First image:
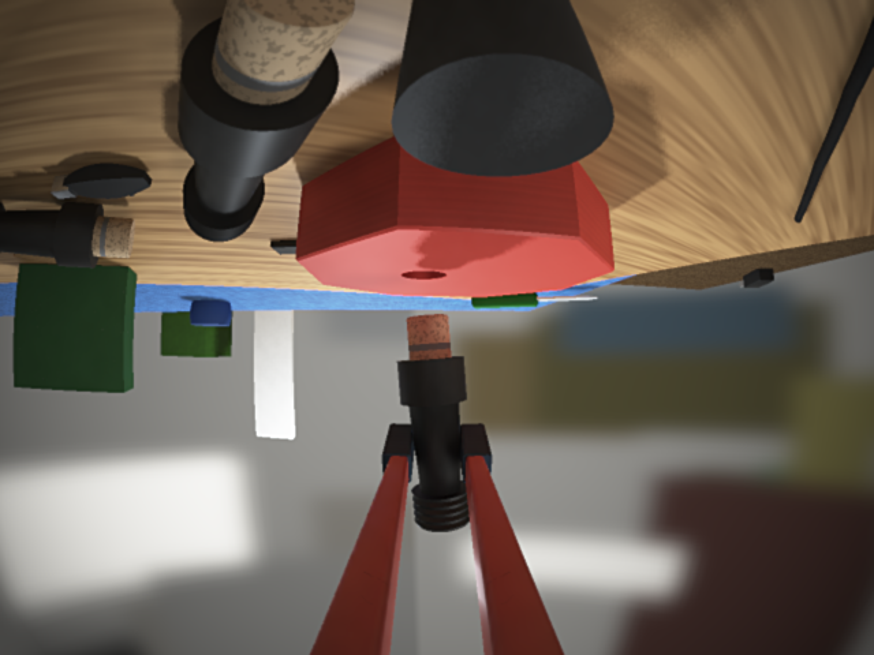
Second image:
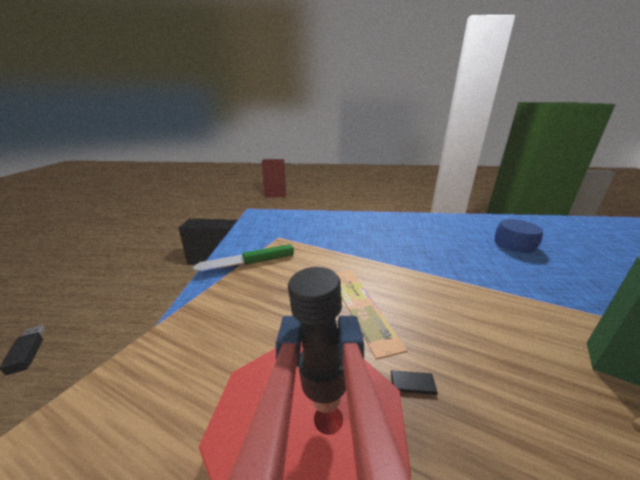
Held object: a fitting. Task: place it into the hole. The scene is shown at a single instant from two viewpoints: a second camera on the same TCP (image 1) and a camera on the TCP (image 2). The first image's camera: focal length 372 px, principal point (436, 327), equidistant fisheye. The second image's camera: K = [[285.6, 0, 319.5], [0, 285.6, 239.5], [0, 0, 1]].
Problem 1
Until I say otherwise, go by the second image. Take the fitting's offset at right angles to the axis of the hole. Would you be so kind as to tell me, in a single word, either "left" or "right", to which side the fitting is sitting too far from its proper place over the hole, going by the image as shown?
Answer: left
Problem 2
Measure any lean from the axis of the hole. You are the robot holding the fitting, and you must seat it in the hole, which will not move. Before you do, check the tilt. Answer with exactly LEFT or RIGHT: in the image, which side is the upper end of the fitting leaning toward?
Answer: LEFT
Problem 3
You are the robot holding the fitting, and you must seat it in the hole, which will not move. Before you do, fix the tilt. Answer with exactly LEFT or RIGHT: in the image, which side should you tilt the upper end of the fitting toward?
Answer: RIGHT
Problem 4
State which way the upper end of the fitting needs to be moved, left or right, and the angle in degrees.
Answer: Right, 4 degrees
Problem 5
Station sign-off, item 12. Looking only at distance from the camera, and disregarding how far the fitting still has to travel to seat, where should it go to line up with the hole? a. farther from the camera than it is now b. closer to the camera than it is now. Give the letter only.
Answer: b
